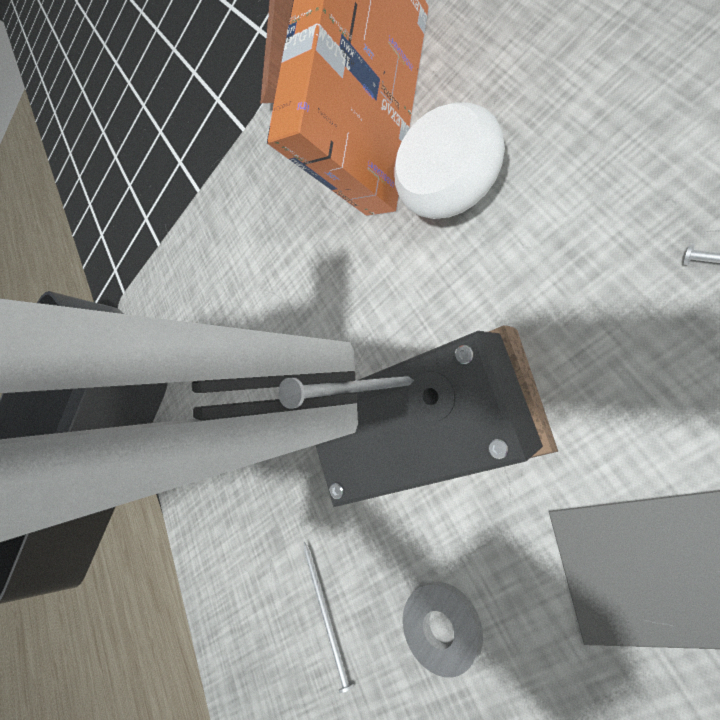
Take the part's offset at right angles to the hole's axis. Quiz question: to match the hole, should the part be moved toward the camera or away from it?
Toward it
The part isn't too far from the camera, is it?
Yes, it is.
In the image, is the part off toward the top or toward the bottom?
Top
